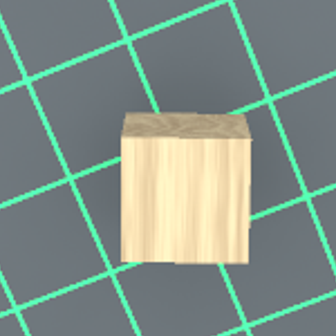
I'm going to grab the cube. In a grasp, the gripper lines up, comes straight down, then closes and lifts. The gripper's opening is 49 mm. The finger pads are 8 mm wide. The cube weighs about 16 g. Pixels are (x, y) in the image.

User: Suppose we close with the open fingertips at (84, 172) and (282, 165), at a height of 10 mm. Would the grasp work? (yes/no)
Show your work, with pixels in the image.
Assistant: Way in: clear.
The fingers overlap it by 20 mm from their tips.
Width at the pads: 29 mm
Once gripped, the pads press on it head-on.
Weight: about 16 g
Center of mass: (185, 185), 3 mm horizontally from the middle of where it's gripped
The pads can hold that.
Answer: yes
